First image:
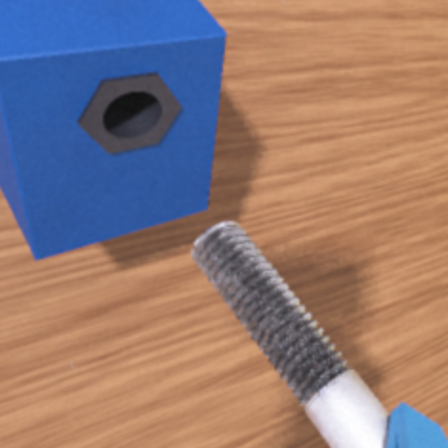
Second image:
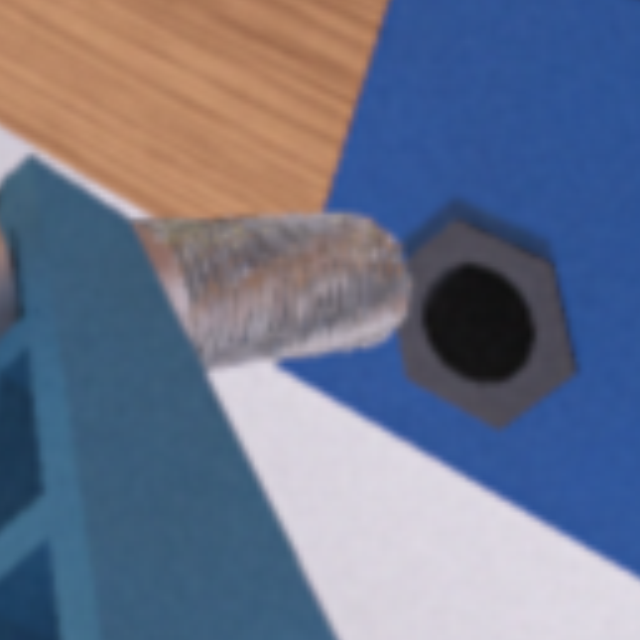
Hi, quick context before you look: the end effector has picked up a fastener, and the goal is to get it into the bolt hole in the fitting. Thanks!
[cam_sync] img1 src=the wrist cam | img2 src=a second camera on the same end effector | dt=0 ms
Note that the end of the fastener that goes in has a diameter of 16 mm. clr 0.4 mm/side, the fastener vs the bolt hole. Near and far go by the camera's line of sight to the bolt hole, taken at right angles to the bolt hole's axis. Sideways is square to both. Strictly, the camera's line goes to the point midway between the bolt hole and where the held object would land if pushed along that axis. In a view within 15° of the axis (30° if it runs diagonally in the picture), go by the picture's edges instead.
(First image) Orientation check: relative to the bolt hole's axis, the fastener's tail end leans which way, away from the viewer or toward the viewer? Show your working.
Tip at (215, 240)
50 mm back along its center line: (324, 383)
If it were straight, that would be at (314, 386)
The difference has a component of 4.4 px away from the viewer
At about 1.11 px/mm, that's 4.4 / 1.11 = 4.0 mm
Its tail end leans asin(4.0 / 50) = 5° that way, so its tip points toward the viewer
Answer: away
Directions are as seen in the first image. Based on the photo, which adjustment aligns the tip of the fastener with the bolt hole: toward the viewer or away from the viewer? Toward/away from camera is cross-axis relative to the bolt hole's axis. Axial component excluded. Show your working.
The first image: tip at (215, 240), bolt hole at (133, 115)
The second image: tip at (354, 278), bolt hole at (477, 323)
Let g be the gap along the axis, d the offset away from the first image's camera, and s the offset to the right in the first image
s ≈ -0.2 mm
In the first image it looks 38.2 mm out along the axis: 0.69 g + 0.72 d = 38.2
In the second image it looks -10.4 mm across the axis (down is positive): -0.91 d - 0.42 s = -10.4
Solving: g = 43.3 mm, d = 11.5 mm
Answer: toward
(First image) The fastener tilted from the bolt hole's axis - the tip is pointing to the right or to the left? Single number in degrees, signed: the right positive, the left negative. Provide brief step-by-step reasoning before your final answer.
Tip at (215, 240)
50 mm back along its center line: (324, 383)
If it were straight, that would be at (314, 386)
The difference has a component of 10.7 px to the right
At about 4.21 px/mm, that's 10.7 / 4.21 = 2.5 mm
Its tail end leans asin(2.5 / 50) = 3° that way, so its tip points to the left
Answer: -3
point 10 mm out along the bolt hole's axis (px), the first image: (148, 137)
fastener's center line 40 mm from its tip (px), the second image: (186, 294)
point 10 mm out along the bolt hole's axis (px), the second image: (453, 333)
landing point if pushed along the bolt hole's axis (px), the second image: (469, 241)
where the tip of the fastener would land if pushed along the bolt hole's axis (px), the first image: (148, 140)
